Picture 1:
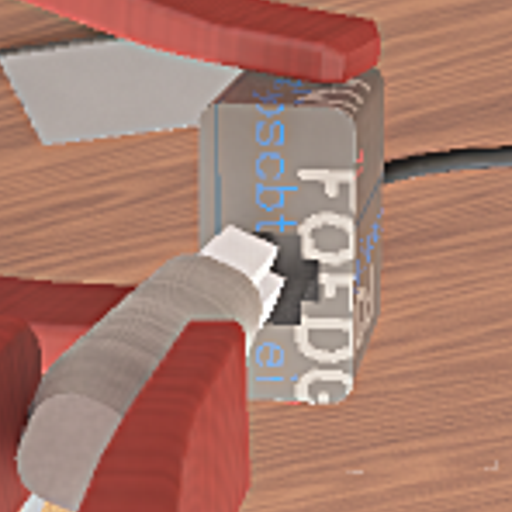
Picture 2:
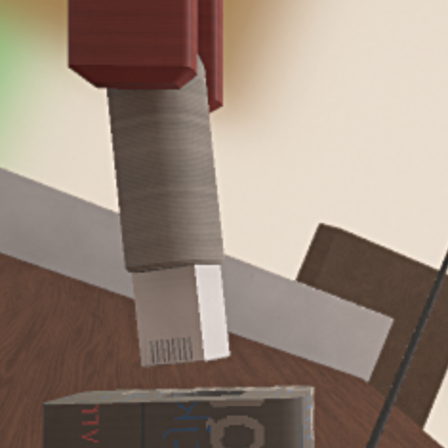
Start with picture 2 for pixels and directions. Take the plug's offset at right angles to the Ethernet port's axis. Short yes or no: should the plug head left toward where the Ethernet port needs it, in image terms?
No
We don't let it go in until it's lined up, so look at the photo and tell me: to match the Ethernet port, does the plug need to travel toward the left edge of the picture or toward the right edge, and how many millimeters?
Toward the right edge, 2.9 mm
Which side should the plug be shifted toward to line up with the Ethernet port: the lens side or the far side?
the far side
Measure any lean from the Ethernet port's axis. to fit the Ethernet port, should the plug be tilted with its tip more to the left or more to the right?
left
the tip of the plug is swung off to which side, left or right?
right
